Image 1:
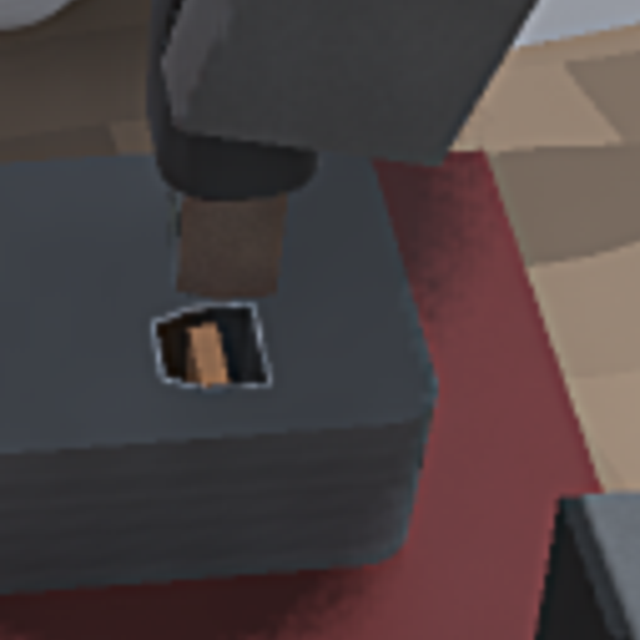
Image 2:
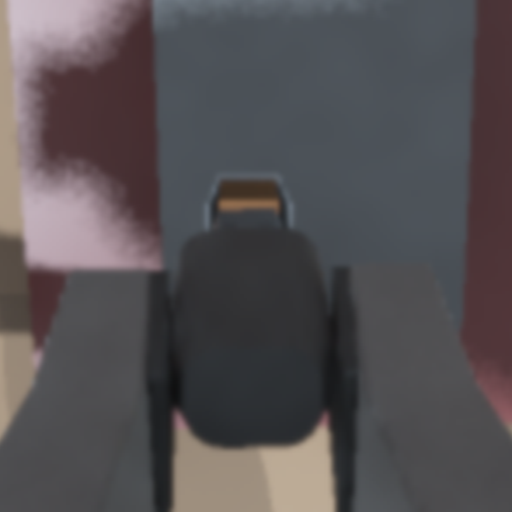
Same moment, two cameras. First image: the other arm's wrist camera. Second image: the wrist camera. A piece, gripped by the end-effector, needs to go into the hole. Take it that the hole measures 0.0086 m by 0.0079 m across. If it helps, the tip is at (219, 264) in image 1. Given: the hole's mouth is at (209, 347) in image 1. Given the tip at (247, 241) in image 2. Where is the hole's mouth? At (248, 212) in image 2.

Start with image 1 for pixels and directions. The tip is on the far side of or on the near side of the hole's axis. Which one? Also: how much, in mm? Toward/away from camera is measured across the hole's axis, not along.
near side, 0.2 mm

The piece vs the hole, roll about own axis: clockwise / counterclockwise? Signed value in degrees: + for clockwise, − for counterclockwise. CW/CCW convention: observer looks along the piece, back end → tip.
0
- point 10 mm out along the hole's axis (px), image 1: (217, 252)
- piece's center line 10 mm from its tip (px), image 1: (228, 160)
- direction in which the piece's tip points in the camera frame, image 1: [0.01, 0.60, 0.80]
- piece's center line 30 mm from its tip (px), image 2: (251, 354)
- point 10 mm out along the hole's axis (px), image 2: (249, 242)
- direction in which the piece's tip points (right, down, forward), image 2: [0.01, -0.40, 0.92]
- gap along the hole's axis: 9.0 mm
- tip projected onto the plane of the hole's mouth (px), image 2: (246, 213)
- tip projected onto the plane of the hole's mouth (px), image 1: (211, 349)
